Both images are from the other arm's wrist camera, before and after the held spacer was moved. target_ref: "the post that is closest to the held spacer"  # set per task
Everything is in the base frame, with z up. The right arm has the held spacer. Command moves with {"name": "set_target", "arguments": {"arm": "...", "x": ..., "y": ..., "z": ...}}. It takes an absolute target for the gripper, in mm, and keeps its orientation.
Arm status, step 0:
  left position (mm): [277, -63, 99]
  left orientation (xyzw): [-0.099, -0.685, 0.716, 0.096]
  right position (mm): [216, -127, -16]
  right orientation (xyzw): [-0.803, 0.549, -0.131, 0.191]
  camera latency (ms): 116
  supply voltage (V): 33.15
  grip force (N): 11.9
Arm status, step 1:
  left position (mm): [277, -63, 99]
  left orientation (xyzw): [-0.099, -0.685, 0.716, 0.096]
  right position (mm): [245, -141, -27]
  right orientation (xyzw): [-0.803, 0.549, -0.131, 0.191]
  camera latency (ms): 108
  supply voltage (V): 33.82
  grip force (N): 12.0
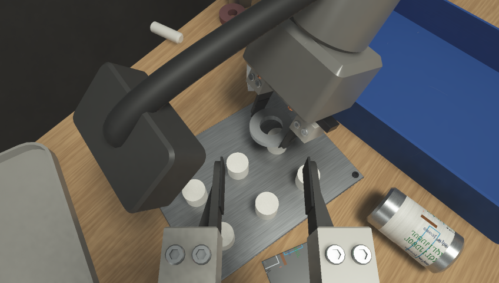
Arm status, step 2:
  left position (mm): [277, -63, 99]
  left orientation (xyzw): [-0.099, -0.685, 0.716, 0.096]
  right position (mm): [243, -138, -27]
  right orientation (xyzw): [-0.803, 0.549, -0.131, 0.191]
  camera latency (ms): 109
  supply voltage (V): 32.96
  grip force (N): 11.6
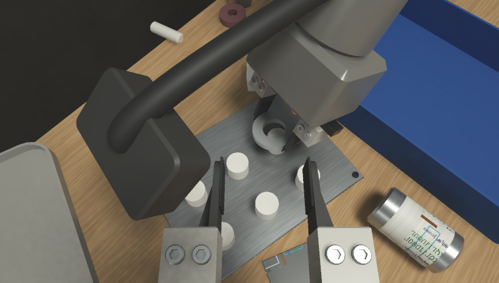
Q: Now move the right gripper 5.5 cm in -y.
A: {"name": "set_target", "arguments": {"arm": "right", "x": 243, "y": -193, "z": -27}}
